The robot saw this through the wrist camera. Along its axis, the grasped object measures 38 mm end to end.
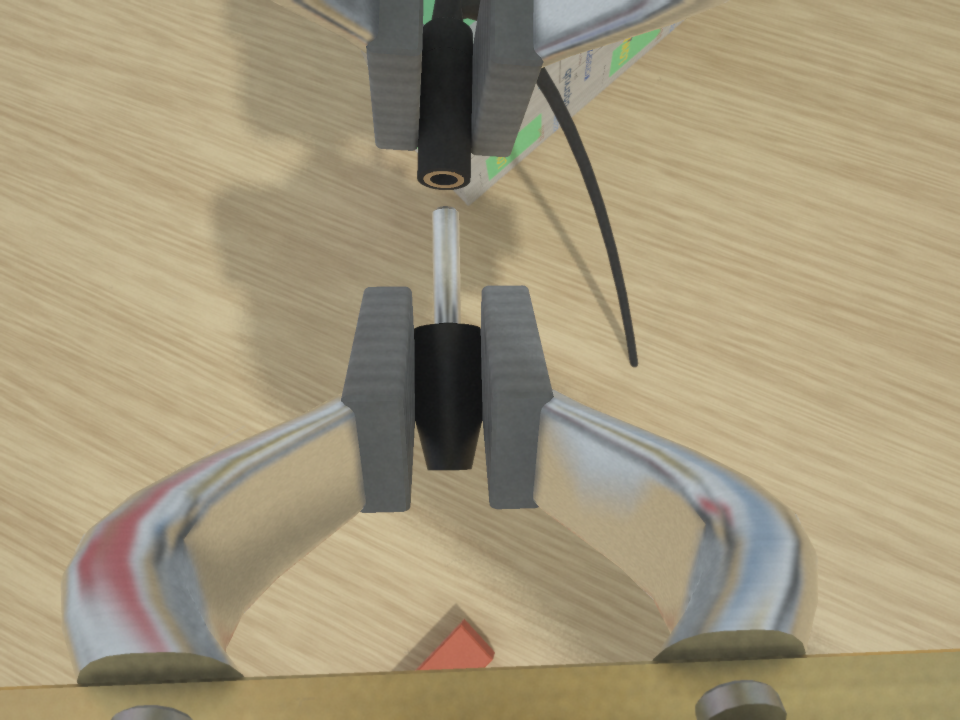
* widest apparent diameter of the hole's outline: 28 px
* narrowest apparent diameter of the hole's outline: 11 px
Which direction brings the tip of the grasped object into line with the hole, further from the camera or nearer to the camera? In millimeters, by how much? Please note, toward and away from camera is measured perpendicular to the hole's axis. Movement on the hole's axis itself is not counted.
further, 2 mm
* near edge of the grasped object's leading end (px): (445, 206)
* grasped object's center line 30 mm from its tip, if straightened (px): (441, 412)
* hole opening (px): (443, 179)
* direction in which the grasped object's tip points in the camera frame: [-0.02, -0.99, 0.12]
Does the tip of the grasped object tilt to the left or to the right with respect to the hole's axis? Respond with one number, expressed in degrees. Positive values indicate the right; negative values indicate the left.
-2
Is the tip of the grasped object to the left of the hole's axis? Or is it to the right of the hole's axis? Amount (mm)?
0 mm
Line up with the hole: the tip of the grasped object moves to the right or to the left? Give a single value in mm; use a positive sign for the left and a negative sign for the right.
0
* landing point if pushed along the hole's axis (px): (446, 173)
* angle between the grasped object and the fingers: 48°
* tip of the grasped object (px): (445, 209)
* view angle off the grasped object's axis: 69°
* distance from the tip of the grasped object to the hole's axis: 2 mm
